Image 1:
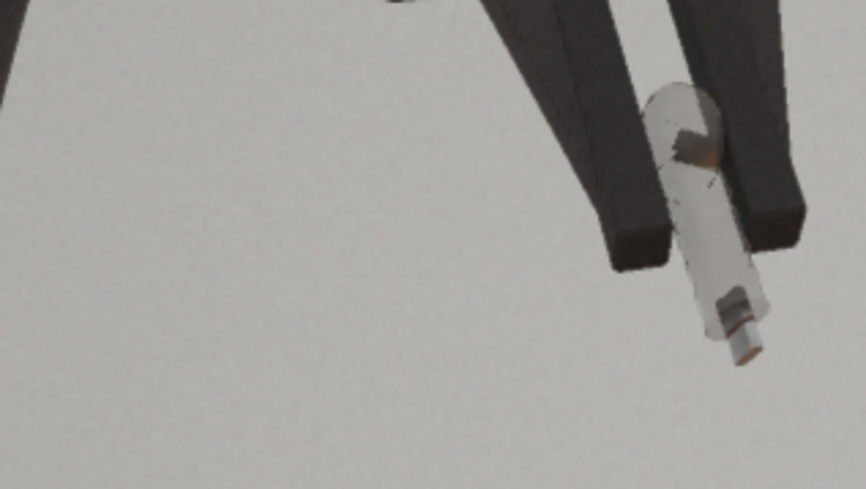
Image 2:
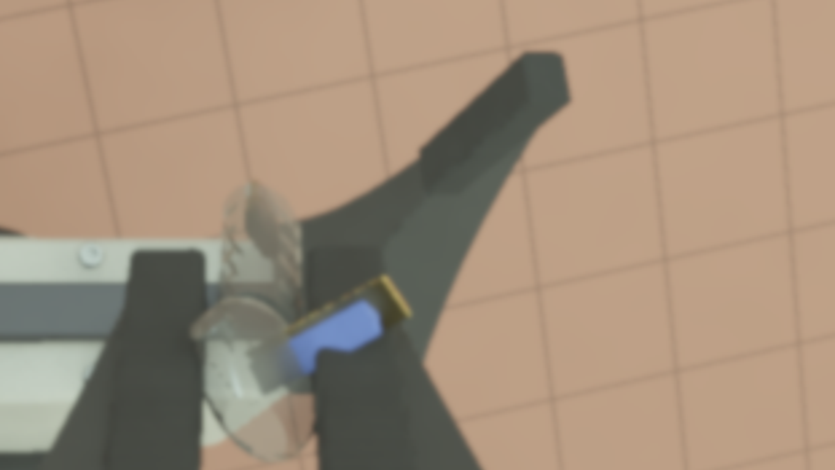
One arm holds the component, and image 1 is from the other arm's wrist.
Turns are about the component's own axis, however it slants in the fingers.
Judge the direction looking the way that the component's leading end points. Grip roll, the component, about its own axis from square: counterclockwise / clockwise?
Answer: Counterclockwise

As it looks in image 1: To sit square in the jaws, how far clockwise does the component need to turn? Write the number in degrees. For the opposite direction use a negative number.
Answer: -32.0
